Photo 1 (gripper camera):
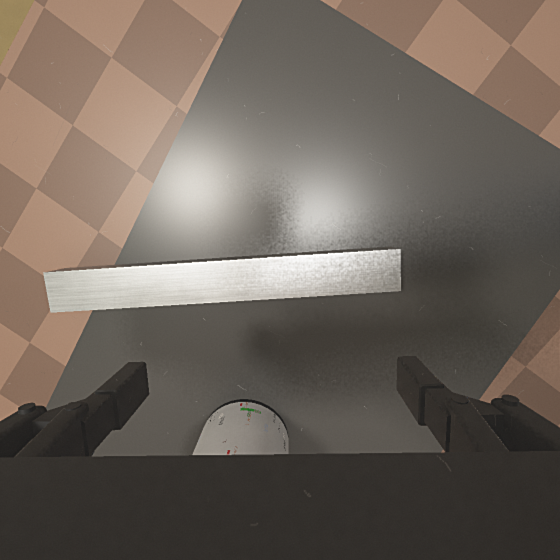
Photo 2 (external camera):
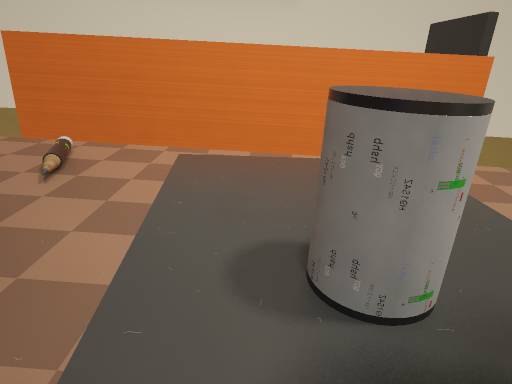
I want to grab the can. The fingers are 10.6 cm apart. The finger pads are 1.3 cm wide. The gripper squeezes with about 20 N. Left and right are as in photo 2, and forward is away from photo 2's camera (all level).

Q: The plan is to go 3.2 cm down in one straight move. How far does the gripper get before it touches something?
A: All the way
